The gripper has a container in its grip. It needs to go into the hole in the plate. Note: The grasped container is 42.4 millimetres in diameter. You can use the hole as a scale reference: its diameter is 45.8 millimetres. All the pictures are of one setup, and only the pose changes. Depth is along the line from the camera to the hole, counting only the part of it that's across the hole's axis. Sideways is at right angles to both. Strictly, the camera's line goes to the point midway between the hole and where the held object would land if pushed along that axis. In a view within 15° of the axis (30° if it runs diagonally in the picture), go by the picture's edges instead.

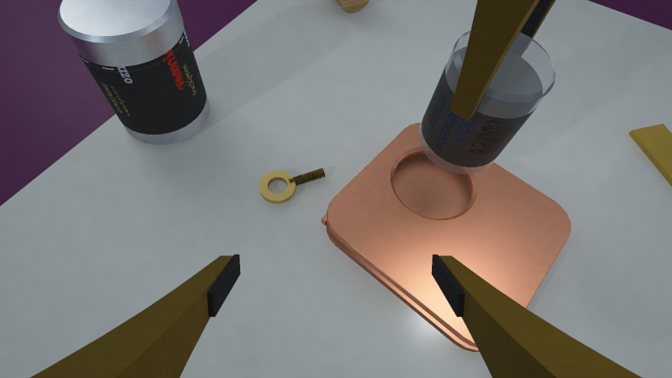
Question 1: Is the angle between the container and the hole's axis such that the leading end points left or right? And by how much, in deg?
Left, 2.9 deg

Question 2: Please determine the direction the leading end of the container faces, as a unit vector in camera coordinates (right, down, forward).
[-0.08, 0.47, 0.88]

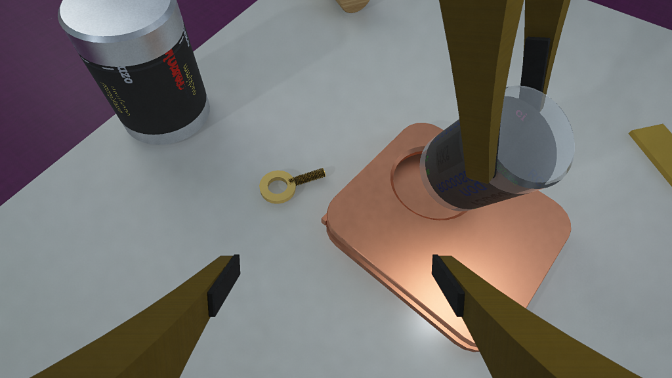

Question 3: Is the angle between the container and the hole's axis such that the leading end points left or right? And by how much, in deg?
Left, 17.9 deg

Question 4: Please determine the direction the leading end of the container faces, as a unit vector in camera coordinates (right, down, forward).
[-0.22, 0.21, 0.95]

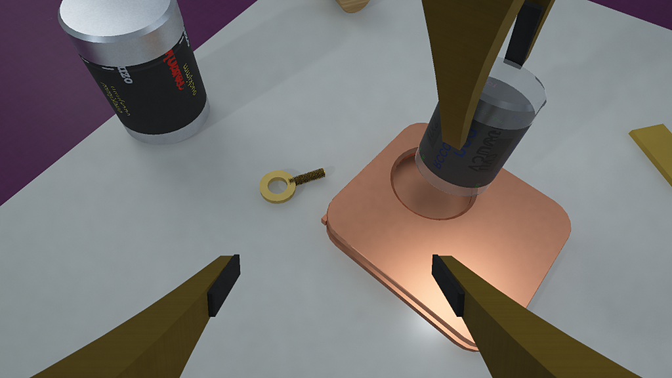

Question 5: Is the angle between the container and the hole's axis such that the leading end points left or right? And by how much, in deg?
Left, 1.0 deg

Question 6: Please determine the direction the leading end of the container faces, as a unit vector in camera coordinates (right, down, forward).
[-0.17, 0.66, 0.73]

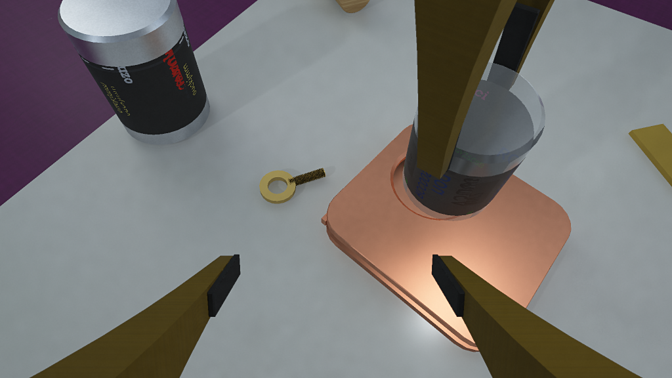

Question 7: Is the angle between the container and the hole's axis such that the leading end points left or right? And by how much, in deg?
Right, 1.8 deg

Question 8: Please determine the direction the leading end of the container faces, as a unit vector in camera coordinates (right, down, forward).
[0.05, 0.41, 0.91]
